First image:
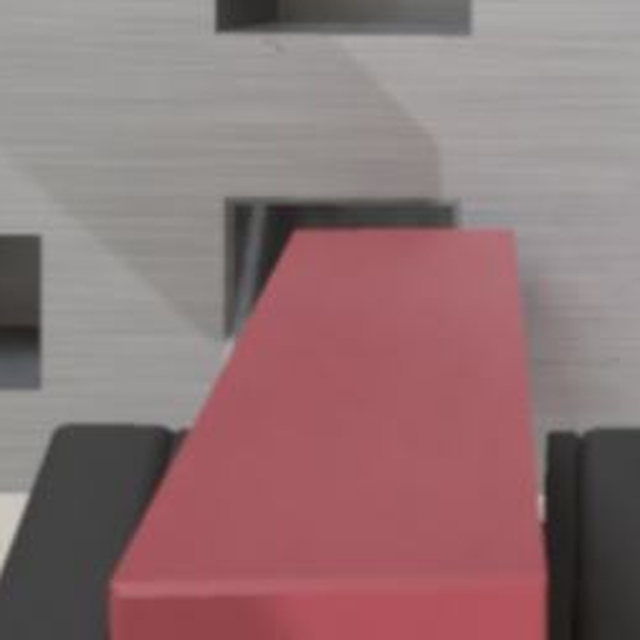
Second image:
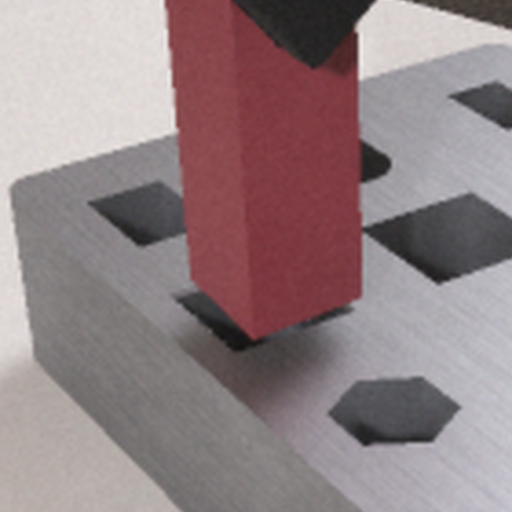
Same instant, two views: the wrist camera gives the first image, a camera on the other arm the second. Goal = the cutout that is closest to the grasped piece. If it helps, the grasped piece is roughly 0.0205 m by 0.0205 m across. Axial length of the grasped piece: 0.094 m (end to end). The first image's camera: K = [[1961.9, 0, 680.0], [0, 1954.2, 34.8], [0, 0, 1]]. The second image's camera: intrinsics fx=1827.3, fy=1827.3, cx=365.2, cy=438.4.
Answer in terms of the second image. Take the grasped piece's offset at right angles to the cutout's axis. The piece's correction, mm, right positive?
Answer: -2.6 mm
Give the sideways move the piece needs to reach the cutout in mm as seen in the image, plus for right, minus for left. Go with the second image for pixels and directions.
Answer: -2.6 mm
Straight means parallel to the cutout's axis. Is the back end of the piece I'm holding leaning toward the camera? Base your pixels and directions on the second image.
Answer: Yes.
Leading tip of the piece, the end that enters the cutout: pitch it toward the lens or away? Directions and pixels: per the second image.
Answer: Toward the lens
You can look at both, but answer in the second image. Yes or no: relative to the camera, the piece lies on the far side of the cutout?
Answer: No
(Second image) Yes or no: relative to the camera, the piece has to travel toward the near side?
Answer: No
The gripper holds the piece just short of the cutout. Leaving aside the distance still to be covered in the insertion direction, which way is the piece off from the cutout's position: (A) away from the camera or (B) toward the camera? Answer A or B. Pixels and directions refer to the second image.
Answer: B
